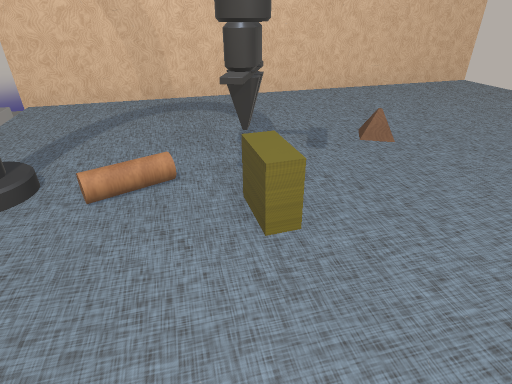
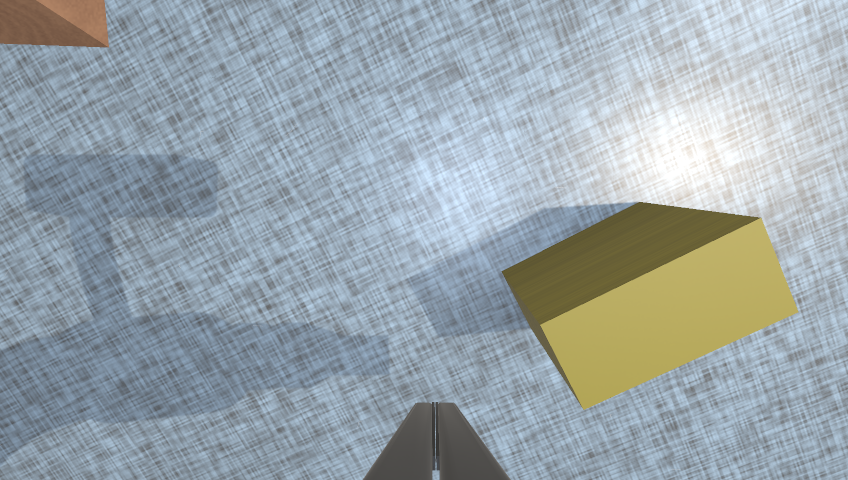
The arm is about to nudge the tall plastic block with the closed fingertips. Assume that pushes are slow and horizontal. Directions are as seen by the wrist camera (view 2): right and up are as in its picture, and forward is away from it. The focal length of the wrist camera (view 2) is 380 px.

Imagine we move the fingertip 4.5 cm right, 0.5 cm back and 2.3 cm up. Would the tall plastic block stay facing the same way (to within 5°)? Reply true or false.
true
